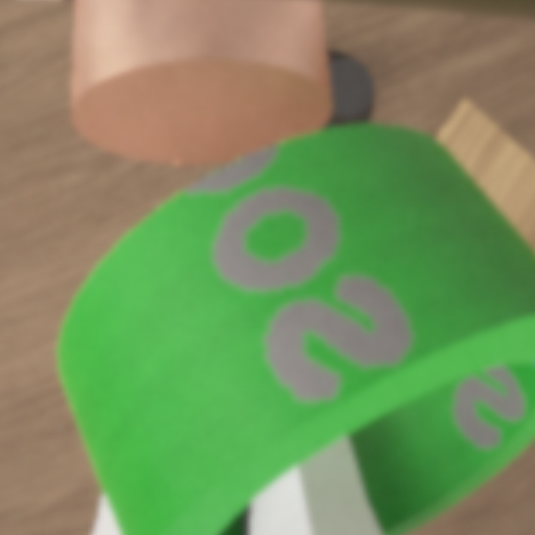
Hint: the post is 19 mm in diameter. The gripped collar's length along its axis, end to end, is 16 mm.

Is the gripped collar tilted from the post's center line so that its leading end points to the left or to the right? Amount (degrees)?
left, 22 deg
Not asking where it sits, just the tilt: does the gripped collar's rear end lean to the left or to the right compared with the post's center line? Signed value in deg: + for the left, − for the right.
-22
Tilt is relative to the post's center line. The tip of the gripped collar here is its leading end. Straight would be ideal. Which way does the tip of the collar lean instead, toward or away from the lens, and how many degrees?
Away from the lens, 23°
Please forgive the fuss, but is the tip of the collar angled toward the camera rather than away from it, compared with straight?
No
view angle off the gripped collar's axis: 60 deg
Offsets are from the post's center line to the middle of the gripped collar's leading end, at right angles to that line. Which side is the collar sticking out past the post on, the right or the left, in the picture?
right
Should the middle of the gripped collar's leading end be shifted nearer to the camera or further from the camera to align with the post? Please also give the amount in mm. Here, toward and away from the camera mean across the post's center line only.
nearer, 2.0 mm
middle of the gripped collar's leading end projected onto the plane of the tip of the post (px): (264, 125)
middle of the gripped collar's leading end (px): (274, 296)
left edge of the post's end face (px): (73, 124)
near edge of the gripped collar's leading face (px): (235, 156)
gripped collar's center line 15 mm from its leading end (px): (378, 473)
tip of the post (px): (202, 118)
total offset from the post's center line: 5.0 mm
